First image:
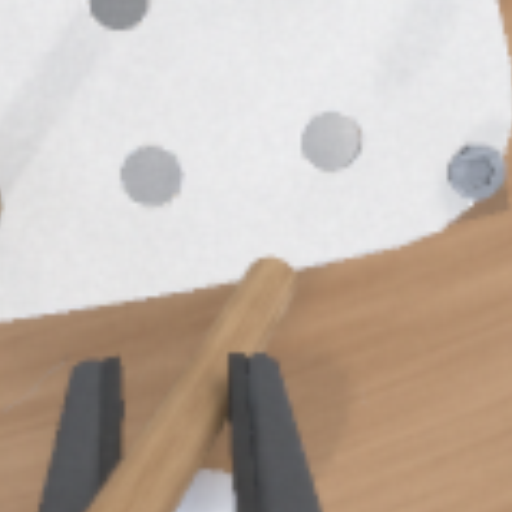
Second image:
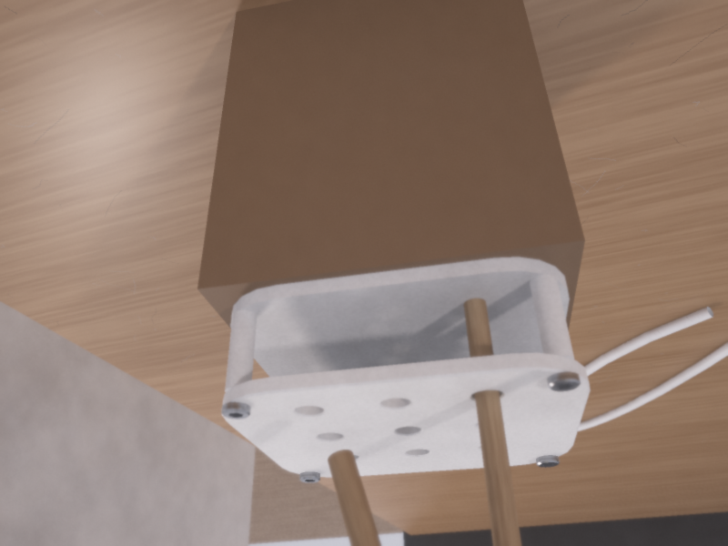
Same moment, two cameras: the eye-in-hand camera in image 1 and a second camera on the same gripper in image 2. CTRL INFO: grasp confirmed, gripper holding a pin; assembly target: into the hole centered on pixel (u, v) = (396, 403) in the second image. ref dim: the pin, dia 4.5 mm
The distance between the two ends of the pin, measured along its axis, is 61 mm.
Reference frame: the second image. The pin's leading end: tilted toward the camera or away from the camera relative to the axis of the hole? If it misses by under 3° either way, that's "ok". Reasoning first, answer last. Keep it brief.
If it were straight, the pin would be seen about 75° from end-on
It's seen about 62° from end-on
Its rear end leans 75 - 62 = 13° toward the camera, so its leading end points away from the camera
Answer: away

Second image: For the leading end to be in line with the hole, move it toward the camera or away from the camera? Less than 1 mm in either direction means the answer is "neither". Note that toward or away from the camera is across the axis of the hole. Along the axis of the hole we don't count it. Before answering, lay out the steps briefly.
Leading end at (340, 457), hole at (396, 403)
Gap along the axis ≈ 12.2 mm
Pushed straight in, it lands at (340, 388)
Its miss has a component of 16.3 px toward the camera
Scale that way ≈ 1.94 px/mm
Offset = 16.3 / 1.94 = 8.4 mm
Answer: away

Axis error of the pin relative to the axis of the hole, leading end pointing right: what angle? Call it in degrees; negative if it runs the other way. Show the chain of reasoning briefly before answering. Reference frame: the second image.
Leading end at (340, 457)
10 mm back along its center line: (356, 512)
If it were straight, that would be at (340, 519)
The difference has a component of 16.5 px right
At about 6.26 px/mm, that's 16.5 / 6.26 = 2.6 mm
Its rear end leans asin(2.6 / 10) = 15° that way, so its leading end points left
Answer: -15

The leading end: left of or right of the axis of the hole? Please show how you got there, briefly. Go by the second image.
Leading end at (340, 457), hole at (396, 403)
Gap along the axis ≈ 12.2 mm
Pushed straight in, it lands at (340, 388)
Its miss has a component of 55.3 px left
Scale that way ≈ 5.39 px/mm
Offset = 55.3 / 5.39 = 10.3 mm
Answer: left
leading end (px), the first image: (271, 280)
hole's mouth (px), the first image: (151, 177)
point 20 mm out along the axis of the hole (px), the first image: (148, 192)
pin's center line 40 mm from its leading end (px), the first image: (136, 505)
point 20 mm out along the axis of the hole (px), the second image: (401, 514)
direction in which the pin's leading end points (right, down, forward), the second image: [-0.27, -0.67, 0.69]
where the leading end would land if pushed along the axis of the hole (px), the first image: (261, 263)

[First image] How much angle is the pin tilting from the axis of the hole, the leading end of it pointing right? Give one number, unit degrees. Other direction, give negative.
15

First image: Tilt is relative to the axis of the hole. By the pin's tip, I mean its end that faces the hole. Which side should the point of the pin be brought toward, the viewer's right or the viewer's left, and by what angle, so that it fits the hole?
The viewer's left, 15°

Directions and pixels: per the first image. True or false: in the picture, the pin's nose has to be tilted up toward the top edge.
False

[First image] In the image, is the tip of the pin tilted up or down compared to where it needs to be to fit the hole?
up
